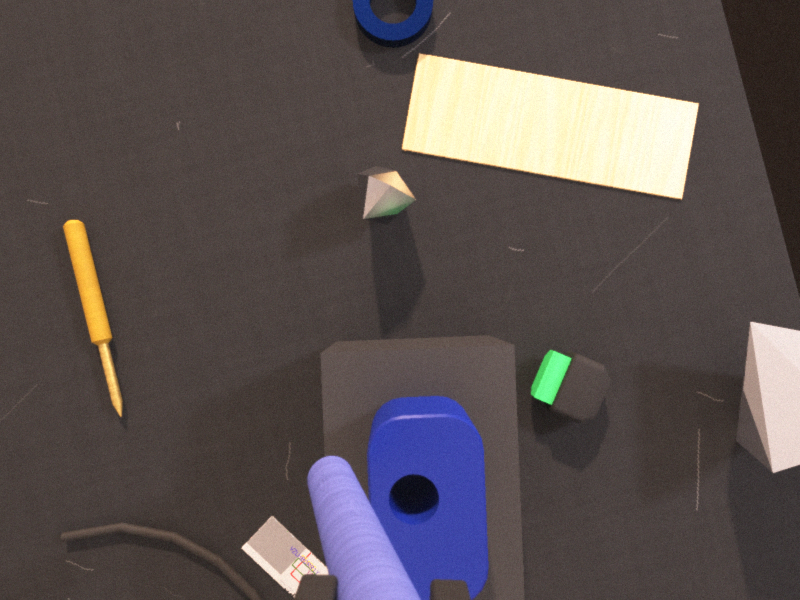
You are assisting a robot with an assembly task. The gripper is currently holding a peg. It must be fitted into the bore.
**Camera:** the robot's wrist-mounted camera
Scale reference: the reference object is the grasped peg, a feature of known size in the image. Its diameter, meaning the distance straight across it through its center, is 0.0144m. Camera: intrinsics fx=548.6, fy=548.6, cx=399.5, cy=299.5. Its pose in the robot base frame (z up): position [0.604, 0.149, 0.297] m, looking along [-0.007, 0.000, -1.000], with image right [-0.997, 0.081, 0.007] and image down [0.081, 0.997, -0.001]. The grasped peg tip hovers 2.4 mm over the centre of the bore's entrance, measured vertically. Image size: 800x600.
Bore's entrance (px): (413, 499)
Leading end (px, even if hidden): (329, 477)
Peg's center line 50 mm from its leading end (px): (354, 542)
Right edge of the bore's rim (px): (438, 502)
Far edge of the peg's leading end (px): (327, 493)
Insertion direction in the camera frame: [-0.01, 0.00, 1.00]
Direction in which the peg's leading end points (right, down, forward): [-0.24, 0.01, 0.97]
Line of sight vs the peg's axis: 18°
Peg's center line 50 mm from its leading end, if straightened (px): (303, 548)
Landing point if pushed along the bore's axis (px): (330, 474)

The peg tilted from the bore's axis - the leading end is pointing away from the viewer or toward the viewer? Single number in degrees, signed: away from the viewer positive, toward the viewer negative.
2

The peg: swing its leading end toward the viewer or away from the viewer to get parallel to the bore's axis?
Toward

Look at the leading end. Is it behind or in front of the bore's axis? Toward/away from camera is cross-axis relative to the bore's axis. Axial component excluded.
In front

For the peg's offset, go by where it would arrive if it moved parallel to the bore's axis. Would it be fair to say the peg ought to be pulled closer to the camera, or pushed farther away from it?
pushed

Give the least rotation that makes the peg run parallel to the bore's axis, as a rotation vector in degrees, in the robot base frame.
[0, 13, 0]

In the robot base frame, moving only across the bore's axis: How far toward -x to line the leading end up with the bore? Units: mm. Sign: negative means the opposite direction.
26.1

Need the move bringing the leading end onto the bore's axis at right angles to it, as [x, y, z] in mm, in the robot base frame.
[-26.1, 10.2, 0.0]
